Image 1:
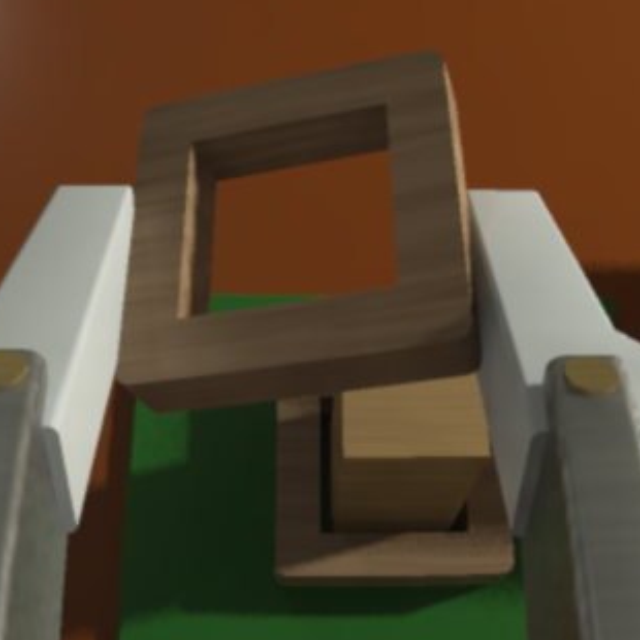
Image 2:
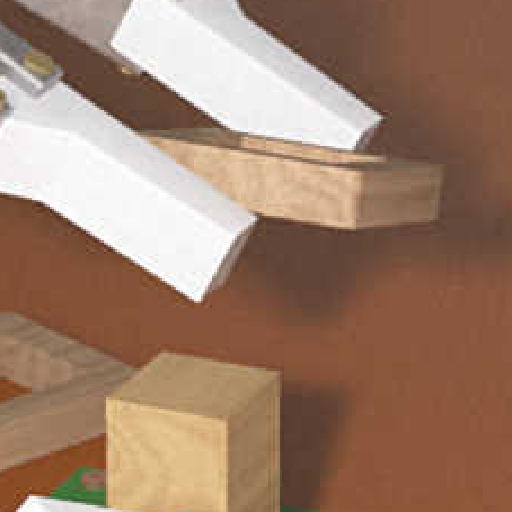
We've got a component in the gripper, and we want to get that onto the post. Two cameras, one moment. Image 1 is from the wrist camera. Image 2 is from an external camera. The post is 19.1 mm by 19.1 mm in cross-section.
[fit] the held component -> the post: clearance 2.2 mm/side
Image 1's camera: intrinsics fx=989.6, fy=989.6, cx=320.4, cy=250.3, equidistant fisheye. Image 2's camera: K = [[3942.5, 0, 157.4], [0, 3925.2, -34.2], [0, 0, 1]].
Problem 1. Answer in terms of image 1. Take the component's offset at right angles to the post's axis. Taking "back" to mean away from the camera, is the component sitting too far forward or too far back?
too far back
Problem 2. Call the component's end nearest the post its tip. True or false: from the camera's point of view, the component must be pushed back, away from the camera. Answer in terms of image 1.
False
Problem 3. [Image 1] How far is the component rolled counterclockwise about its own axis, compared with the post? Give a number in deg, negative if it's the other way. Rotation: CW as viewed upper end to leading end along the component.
1
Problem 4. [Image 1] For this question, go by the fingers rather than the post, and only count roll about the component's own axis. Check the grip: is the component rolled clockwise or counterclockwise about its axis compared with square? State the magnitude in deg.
0°
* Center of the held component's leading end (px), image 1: (307,246)
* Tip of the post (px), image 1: (414,388)
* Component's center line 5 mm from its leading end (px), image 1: (294,223)
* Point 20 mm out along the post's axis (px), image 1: (433,320)
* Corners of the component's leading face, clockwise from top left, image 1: (169,148), (454,92), (485,373), (147,416)
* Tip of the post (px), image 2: (193,385)
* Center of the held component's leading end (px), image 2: (278,205)
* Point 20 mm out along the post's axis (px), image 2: (193,258)
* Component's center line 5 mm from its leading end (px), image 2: (283,171)
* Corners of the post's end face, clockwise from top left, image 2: (106,398), (162,351), (280,372), (226,421)
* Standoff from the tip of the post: 24.2 mm
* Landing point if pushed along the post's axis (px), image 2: (278,357)
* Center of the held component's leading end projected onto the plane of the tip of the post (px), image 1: (305,340)
